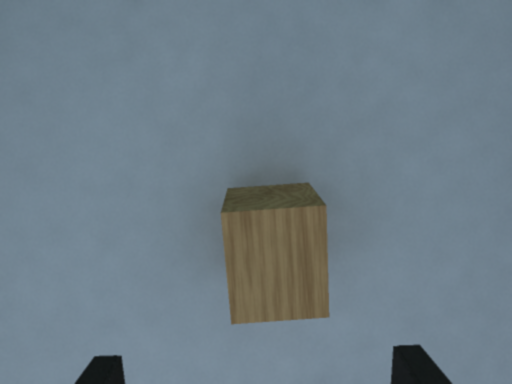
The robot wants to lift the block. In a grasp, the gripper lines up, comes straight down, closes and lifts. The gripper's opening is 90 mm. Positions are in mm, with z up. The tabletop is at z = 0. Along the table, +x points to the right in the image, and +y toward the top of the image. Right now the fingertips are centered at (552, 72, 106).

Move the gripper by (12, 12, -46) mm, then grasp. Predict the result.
The fingers miss it, and close on air.

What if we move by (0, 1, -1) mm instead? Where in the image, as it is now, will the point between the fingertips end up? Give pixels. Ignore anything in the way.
(258, 364)

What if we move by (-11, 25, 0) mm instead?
(223, 303)

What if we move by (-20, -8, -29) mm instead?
(210, 338)

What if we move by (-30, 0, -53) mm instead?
(193, 292)
